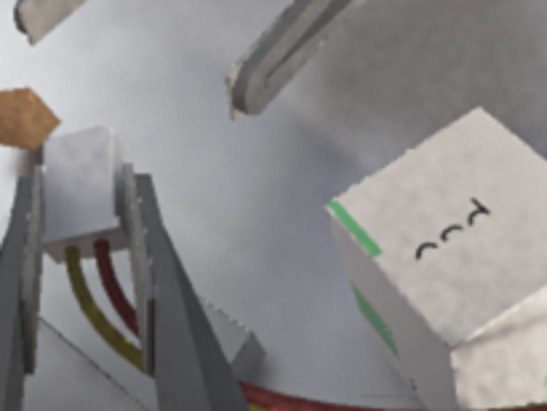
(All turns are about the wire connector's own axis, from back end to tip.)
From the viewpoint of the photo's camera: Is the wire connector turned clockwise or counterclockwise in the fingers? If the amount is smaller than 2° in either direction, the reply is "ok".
Counterclockwise
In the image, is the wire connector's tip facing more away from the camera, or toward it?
Away
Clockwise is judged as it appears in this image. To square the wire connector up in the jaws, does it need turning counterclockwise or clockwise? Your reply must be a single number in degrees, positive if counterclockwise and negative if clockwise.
-21.6
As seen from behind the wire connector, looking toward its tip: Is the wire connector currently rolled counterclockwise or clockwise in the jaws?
Counterclockwise
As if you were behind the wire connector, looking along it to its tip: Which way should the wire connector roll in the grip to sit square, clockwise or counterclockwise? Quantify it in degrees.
21.6° clockwise
